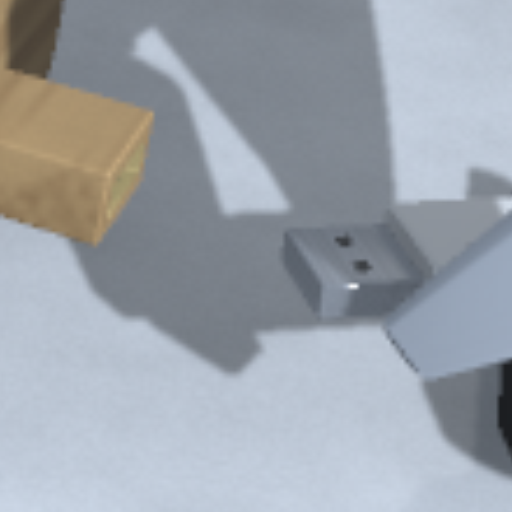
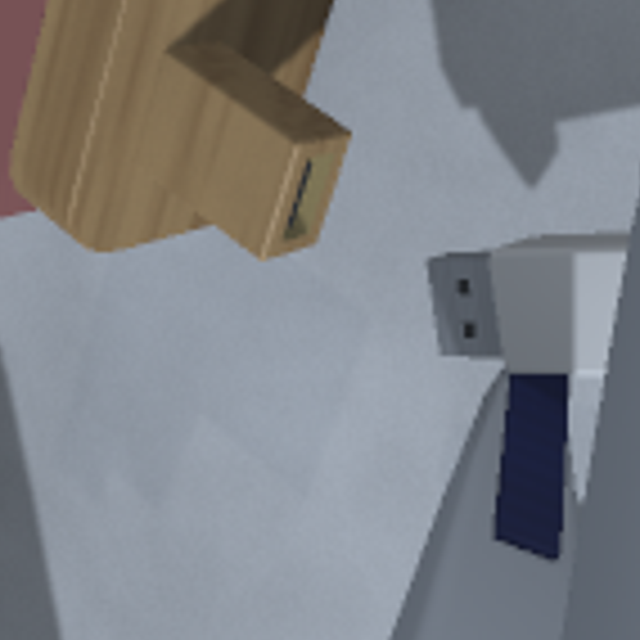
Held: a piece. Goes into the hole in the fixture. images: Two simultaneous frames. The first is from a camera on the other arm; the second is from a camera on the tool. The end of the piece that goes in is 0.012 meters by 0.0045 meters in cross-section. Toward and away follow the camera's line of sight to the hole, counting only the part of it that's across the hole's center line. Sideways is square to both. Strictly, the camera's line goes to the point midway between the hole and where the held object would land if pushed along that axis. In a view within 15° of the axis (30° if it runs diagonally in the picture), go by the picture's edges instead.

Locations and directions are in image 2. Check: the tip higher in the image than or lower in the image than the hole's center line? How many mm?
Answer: Lower, 0.8 mm

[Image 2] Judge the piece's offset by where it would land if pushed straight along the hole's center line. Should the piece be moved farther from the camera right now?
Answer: No

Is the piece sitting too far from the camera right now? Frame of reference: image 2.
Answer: Yes

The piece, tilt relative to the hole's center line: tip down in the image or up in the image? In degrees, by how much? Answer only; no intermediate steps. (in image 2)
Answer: Down, 26 degrees

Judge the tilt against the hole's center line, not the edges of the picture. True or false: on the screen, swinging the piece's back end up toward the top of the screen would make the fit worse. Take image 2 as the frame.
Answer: True

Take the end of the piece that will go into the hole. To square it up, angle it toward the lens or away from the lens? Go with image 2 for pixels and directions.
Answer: Toward the lens

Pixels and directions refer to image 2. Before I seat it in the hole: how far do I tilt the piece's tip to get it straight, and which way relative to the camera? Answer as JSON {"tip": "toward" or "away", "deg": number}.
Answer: {"tip": "toward", "deg": 23}
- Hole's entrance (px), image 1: [126, 178]
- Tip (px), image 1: [300, 273]
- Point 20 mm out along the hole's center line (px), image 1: [297, 229]
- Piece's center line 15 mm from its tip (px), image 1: [429, 266]
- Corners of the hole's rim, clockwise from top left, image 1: [145, 137], [138, 172], [106, 220], [113, 183]
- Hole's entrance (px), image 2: [308, 197]
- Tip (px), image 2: [443, 304]
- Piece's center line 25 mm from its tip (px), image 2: [608, 302]
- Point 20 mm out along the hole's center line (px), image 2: [422, 280]
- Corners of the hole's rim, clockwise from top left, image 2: [307, 158], [335, 151], [308, 234], [281, 242]
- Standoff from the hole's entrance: 21.9 mm
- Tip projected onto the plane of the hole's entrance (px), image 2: [320, 213]
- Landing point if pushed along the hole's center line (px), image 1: [113, 215]

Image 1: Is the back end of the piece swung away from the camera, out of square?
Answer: Yes
